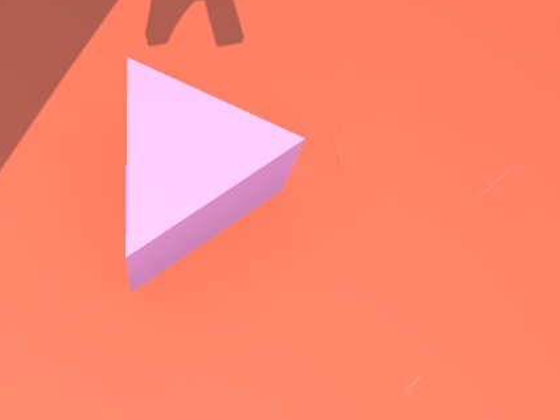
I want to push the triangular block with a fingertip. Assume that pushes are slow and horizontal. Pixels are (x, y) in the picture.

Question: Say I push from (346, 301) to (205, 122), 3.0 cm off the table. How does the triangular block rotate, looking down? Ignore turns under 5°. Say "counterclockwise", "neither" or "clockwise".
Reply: counterclockwise
